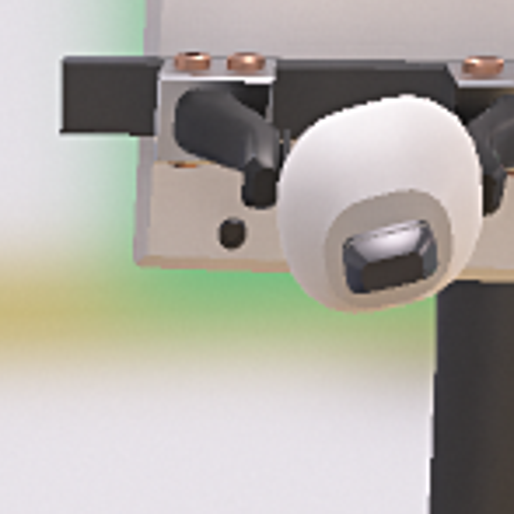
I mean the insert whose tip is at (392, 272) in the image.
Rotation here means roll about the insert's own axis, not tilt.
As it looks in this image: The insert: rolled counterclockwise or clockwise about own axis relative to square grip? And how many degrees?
counterclockwise, 16°

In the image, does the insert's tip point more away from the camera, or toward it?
toward

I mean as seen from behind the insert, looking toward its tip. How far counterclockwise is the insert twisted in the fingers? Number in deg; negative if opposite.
-16

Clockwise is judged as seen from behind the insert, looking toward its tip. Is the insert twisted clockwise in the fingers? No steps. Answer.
yes

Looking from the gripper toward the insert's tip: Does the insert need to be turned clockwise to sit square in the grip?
no
